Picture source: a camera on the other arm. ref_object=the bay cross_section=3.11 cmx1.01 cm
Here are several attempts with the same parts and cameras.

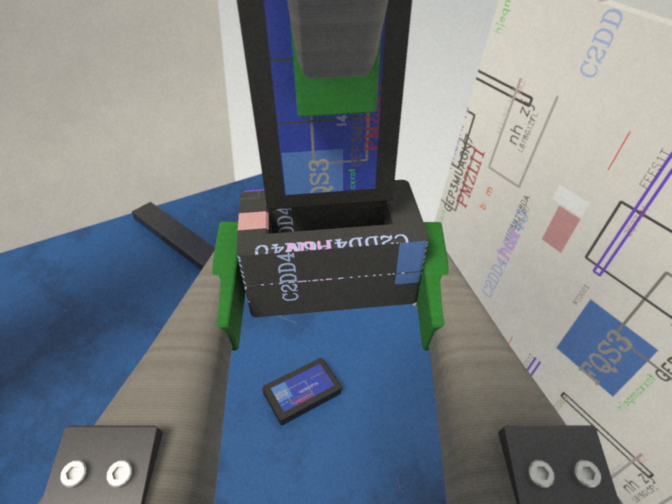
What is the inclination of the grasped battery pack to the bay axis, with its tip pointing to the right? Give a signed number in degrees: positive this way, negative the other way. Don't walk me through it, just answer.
0
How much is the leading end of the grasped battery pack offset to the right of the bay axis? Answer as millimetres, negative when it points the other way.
0.0
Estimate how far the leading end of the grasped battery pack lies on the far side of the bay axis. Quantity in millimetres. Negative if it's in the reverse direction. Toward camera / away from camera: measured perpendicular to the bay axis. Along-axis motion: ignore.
0.0
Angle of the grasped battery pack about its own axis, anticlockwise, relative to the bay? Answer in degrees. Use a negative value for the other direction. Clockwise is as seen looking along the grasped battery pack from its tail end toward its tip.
0
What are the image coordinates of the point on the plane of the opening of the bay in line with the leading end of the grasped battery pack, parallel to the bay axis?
[329, 214]
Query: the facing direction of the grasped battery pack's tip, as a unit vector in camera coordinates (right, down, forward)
[0.02, 0.71, 0.70]
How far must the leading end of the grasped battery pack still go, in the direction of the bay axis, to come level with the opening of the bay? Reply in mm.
5.6 mm

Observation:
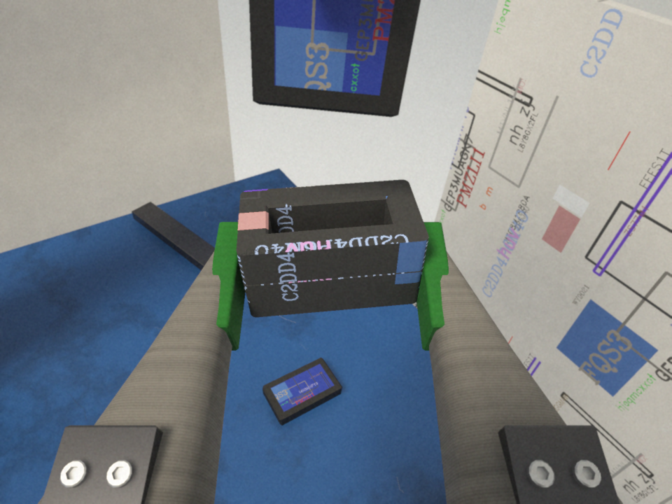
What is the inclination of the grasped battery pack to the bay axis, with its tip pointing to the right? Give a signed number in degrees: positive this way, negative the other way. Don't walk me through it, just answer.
-6
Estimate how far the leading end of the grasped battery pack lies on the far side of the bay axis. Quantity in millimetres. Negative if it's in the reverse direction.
2.1
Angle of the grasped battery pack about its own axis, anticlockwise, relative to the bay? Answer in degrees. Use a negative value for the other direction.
-8
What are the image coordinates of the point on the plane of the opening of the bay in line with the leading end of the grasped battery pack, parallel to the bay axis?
[329, 208]
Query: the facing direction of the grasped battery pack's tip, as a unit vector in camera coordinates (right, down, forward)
[-0.08, 0.72, 0.69]
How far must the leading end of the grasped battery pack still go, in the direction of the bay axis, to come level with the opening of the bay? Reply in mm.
29.0 mm

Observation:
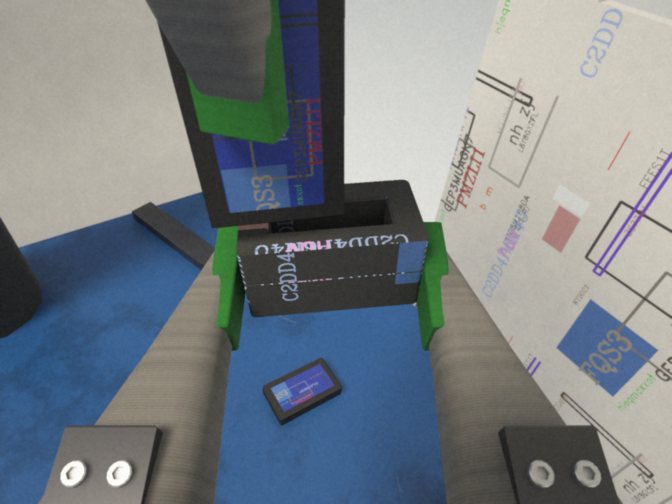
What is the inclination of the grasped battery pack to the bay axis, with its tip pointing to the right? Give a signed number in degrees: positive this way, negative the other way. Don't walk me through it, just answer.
0
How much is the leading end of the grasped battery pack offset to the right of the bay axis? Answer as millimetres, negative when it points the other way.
-12.4
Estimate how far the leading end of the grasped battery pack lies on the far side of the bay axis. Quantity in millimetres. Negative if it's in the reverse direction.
-5.5
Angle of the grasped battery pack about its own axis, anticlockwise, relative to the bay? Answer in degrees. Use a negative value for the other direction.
2
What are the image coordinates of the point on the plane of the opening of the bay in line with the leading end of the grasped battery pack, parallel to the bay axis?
[280, 232]
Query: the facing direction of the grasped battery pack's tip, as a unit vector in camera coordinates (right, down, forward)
[0.02, 0.71, 0.70]
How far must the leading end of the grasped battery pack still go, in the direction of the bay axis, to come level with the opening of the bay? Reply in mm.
6.2 mm

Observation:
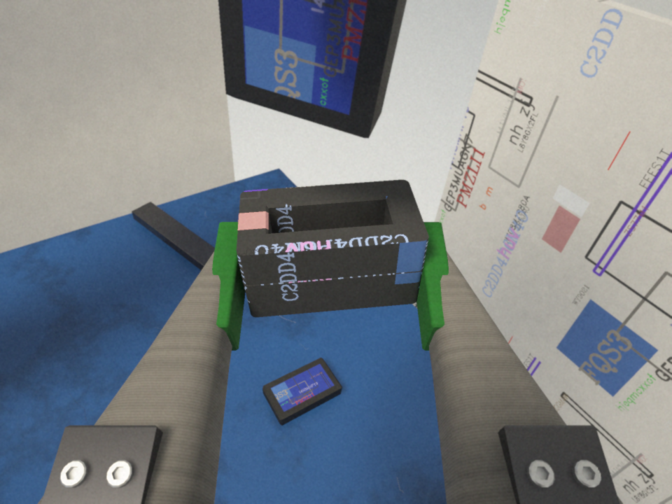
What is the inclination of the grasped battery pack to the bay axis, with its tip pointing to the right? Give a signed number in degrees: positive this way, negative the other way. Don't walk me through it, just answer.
-7
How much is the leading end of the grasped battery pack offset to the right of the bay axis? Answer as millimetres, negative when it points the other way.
-4.7
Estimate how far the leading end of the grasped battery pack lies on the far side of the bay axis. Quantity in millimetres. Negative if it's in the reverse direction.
-3.2
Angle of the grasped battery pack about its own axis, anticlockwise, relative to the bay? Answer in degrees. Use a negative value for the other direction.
-25
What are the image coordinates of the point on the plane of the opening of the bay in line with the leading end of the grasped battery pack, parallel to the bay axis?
[311, 223]
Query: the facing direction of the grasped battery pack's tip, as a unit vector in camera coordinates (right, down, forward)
[-0.10, 0.61, 0.78]
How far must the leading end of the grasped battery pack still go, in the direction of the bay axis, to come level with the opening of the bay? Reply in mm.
30.8 mm

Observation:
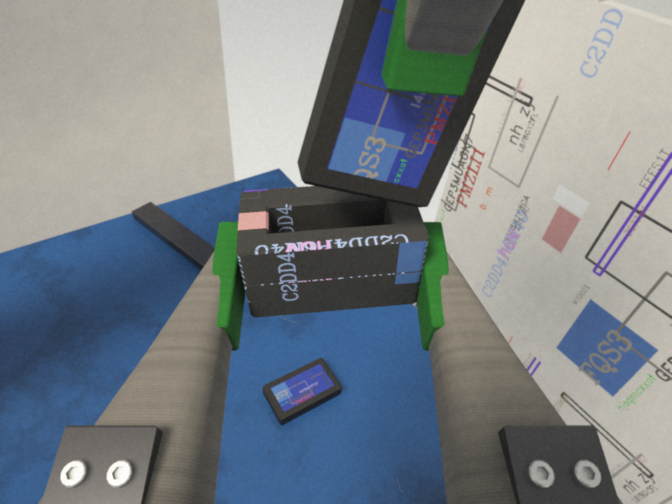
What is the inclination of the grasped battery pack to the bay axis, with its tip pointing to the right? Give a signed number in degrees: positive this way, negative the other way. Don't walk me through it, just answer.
-18
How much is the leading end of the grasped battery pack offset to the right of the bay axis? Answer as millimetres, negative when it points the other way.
7.7
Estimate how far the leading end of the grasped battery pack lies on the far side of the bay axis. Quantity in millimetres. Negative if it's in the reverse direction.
-5.3
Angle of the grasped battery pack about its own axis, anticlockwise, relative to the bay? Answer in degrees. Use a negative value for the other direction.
2
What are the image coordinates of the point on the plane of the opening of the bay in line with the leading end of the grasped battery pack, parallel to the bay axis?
[359, 228]
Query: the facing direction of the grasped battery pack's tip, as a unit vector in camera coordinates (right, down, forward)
[-0.30, 0.80, 0.52]
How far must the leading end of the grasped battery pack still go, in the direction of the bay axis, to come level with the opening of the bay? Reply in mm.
11.8 mm

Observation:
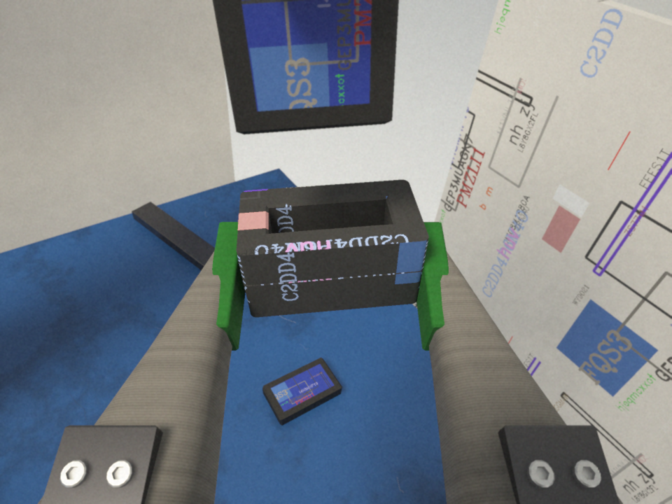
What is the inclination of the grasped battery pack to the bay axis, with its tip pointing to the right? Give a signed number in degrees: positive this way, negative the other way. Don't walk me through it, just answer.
1
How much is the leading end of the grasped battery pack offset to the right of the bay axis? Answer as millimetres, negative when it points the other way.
-2.8
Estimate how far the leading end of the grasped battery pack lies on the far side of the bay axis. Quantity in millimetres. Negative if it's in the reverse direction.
-6.1
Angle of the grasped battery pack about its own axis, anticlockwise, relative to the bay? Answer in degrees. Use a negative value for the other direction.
0
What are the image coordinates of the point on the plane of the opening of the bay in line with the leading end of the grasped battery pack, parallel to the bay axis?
[318, 230]
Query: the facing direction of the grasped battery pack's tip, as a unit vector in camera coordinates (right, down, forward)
[0.03, 0.76, 0.65]
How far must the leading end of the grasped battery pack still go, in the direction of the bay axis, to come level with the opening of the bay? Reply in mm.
29.3 mm

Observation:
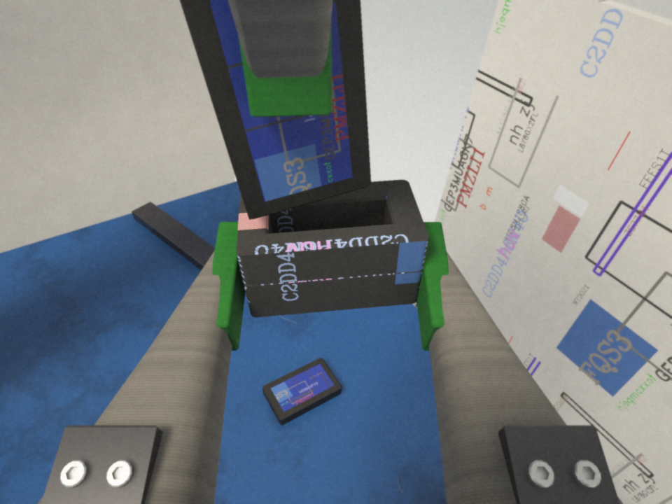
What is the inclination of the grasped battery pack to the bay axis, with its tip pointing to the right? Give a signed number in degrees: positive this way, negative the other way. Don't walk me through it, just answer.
5
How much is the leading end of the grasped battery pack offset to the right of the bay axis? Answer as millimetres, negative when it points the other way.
-5.3
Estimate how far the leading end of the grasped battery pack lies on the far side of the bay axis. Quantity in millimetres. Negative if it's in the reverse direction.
-0.7
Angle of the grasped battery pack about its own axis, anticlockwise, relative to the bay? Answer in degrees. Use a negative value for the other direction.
12
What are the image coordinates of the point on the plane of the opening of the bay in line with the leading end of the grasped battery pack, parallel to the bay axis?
[308, 216]
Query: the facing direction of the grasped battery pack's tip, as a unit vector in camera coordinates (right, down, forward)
[0.11, 0.69, 0.71]
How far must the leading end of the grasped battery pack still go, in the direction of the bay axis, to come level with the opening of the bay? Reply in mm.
6.9 mm
